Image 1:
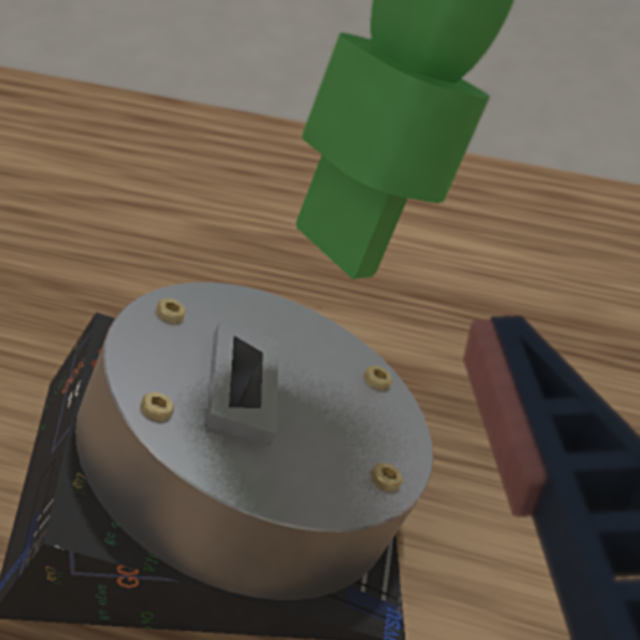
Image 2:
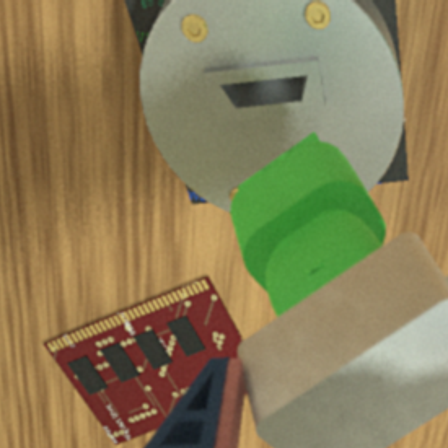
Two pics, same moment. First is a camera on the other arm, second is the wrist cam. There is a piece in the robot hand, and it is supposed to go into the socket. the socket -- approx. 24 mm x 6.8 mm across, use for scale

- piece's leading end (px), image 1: (336, 254)
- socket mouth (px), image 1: (246, 374)
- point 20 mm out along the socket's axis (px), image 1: (283, 300)
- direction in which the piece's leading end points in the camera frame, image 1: [-0.31, 0.84, 0.43]
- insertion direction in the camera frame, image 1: [-0.34, 0.71, 0.62]
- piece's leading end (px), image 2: (282, 168)
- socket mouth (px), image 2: (266, 92)
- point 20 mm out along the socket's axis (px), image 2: (262, 125)
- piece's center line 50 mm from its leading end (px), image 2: (329, 276)
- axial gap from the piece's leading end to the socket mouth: 31 mm
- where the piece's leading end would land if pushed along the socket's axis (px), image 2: (286, 114)
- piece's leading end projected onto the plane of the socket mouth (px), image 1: (276, 371)
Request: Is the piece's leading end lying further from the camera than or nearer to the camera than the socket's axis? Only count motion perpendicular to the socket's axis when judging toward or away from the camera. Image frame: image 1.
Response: further
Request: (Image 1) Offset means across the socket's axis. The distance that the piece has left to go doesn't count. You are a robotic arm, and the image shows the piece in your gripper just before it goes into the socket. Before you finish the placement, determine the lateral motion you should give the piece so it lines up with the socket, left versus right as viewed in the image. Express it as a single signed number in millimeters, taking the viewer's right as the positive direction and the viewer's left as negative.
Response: -5 mm
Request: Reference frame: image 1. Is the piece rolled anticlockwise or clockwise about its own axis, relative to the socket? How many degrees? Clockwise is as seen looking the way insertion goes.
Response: anticlockwise, 24 degrees
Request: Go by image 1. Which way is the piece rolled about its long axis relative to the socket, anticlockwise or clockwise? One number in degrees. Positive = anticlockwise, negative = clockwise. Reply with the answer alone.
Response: 24
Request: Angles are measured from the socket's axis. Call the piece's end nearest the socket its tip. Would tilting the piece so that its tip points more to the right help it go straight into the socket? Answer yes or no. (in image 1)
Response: no
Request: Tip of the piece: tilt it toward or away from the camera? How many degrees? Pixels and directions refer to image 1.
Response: Away, 12°
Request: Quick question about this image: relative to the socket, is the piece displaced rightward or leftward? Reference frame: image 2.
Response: It's displaced rightward.
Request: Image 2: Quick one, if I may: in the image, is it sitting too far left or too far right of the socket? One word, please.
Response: right
